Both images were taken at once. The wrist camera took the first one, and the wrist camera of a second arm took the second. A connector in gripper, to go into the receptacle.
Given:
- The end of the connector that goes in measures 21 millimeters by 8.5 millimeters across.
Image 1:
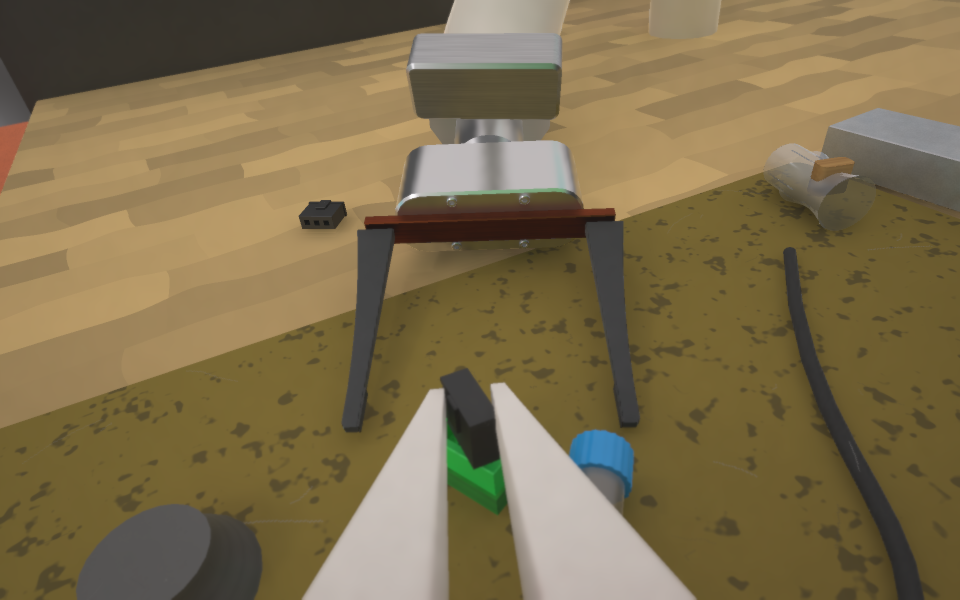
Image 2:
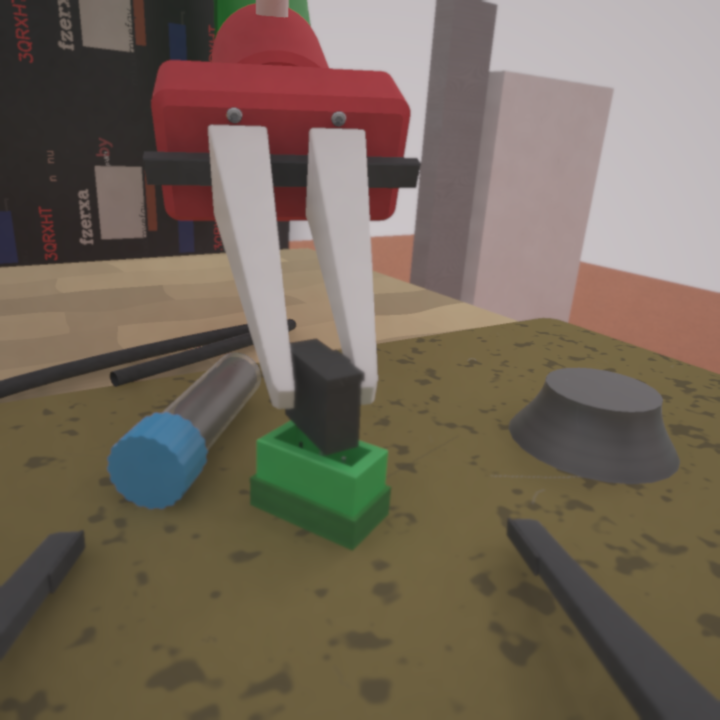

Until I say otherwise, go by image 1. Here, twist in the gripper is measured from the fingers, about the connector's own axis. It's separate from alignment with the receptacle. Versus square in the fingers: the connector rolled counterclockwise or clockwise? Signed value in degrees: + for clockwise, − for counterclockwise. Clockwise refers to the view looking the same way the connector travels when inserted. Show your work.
Across its lower end, its midline runs from (459, 445) to (485, 435)
Square in the fingers, that would run from (458, 442) to (486, 439)
So it's rolled about 20° counterclockwise
Answer: -20
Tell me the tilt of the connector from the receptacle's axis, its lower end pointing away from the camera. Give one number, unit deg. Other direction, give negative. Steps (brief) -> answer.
Lower end at (472, 440)
10 mm back along its center line: (470, 417)
If it were straight, that would be at (469, 418)
The difference has a component of 0.8 px away from the camera
At about 2.55 px/mm, that's 0.8 / 2.55 = 0.3 mm
Its tail end leans asin(0.3 / 10) = 2° that way, so its lower end points toward the camera
Answer: -2
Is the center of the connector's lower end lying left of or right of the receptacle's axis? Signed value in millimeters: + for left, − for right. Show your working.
Lower end at (472, 440), receptacle at (471, 437)
Gap along the axis ≈ 2.0 mm
Pushed straight in, it lands at (473, 444)
Its miss has a component of 0.1 px right
Scale that way ≈ 3.26 px/mm
Offset = 0.1 / 3.26 = 0.0 mm
Answer: 0.0
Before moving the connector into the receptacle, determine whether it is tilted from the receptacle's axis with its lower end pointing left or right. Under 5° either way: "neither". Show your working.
Lower end at (472, 440)
10 mm back along its center line: (470, 417)
If it were straight, that would be at (469, 418)
The difference has a component of 1.0 px right
At about 3.41 px/mm, that's 1.0 / 3.41 = 0.3 mm
Its tail end leans asin(0.3 / 10) = 2° that way, so its lower end points left
Answer: neither
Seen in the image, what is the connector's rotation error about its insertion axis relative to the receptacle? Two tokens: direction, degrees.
clockwise 28
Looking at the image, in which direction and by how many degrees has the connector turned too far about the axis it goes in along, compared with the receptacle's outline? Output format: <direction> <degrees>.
clockwise 28
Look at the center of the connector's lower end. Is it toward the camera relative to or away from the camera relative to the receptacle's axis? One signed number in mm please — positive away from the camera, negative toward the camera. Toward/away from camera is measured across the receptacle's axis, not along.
-2.8
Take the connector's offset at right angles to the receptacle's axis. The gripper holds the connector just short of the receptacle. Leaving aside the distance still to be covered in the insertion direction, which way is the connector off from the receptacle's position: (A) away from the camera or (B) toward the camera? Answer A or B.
B
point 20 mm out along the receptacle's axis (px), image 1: (465, 391)
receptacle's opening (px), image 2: (322, 444)
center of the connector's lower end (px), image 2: (320, 430)
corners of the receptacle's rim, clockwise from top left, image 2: (272, 437), (296, 423), (372, 450), (351, 467)
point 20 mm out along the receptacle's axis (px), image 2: (325, 363)
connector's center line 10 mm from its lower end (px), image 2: (320, 392)
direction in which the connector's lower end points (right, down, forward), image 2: [-0.03, 0.92, 0.40]
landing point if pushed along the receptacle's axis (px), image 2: (320, 438)
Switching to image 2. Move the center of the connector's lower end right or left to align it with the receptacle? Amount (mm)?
0.6 mm right
